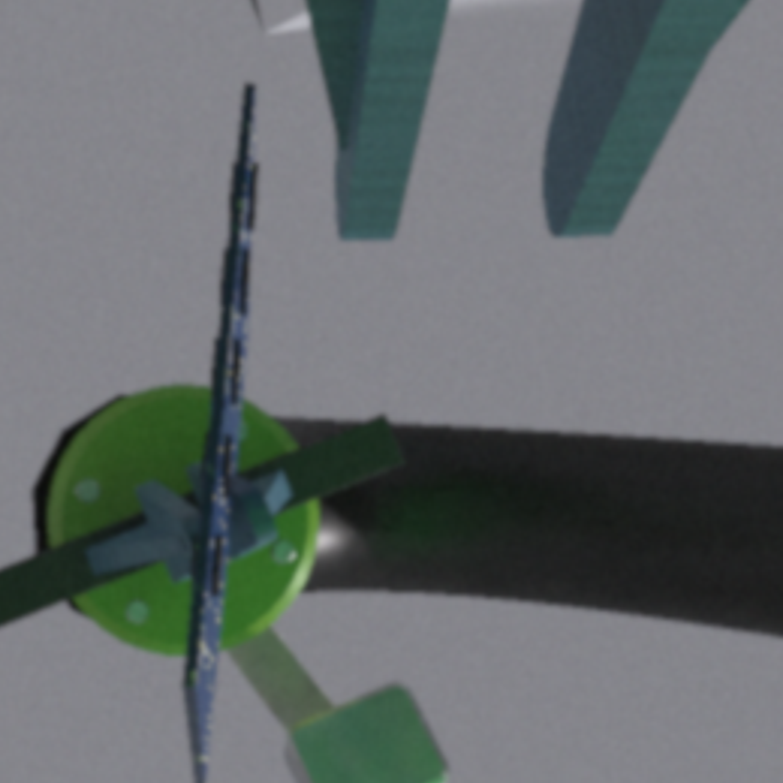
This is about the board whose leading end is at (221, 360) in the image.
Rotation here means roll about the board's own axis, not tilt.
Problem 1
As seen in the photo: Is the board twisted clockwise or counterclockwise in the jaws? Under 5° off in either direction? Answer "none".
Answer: clockwise

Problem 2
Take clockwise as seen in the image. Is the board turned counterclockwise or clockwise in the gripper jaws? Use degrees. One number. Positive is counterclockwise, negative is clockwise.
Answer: -28
